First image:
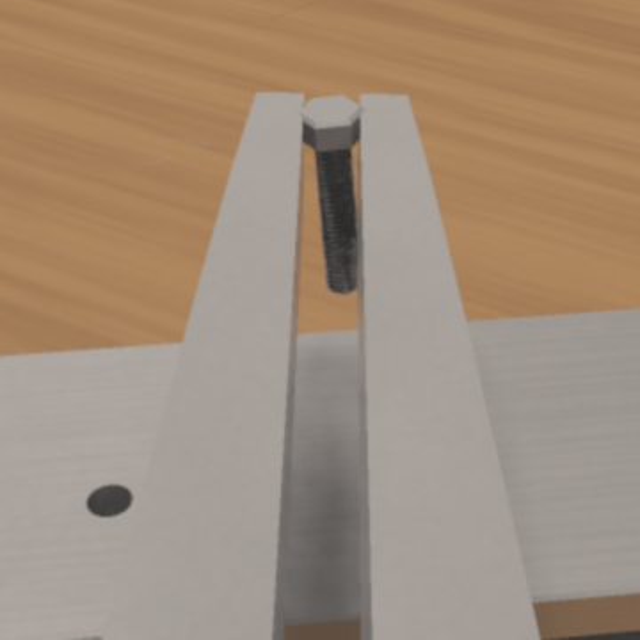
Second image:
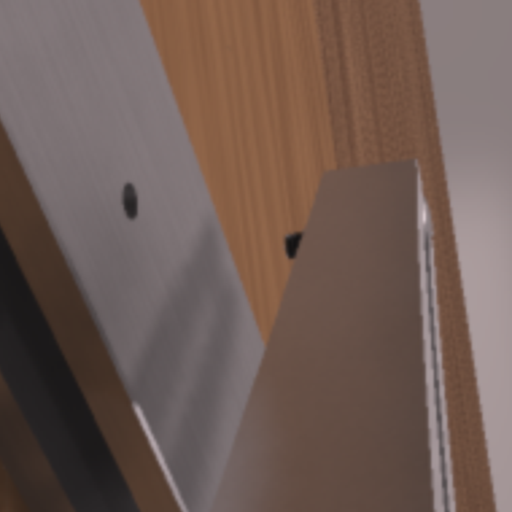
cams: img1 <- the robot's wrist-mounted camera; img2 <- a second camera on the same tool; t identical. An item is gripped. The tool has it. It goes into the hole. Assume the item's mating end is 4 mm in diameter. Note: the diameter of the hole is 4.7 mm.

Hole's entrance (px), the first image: (109,500)
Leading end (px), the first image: (343,285)
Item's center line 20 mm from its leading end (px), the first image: (331,125)
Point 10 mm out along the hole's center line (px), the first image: (100,423)
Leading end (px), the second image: (287,247)
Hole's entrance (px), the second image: (130,201)
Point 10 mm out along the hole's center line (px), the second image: (208,188)
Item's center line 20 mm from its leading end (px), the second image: (415,220)
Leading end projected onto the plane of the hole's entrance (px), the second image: (214,259)
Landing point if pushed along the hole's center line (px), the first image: (345,367)
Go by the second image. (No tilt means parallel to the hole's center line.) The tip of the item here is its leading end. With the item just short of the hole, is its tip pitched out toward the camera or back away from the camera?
Back away from the camera
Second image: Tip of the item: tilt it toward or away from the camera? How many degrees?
Toward, 2°
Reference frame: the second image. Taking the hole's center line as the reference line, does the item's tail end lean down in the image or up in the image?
Up
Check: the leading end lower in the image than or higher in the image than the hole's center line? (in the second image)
Lower
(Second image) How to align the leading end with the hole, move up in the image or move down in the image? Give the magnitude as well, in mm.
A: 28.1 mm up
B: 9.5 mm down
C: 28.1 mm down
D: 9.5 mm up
D
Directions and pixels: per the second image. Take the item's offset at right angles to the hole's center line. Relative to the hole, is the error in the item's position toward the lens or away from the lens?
Away from the lens
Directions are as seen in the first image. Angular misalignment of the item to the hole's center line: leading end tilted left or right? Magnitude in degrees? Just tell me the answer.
Right, 3°
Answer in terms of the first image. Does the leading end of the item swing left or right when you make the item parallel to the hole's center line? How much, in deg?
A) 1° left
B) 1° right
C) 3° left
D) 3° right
C
